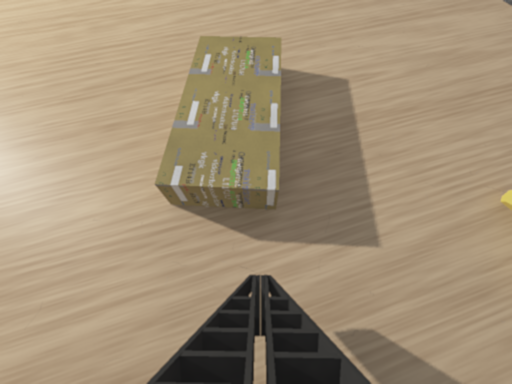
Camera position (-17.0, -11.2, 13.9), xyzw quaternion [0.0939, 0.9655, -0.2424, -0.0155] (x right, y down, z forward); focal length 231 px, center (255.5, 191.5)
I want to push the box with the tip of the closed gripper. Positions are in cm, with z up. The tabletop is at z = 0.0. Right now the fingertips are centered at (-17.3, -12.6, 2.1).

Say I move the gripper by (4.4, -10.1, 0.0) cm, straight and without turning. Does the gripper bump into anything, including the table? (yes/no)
yes

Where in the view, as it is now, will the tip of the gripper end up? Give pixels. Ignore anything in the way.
(165, 137)

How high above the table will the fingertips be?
2.1 cm

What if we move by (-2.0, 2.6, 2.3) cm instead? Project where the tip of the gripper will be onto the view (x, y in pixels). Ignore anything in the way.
(333, 340)

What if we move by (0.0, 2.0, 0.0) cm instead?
(268, 328)

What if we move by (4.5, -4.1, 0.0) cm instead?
(165, 219)

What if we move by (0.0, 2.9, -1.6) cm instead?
(271, 347)

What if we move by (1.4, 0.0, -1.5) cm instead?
(235, 290)

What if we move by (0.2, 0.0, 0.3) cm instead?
(255, 281)
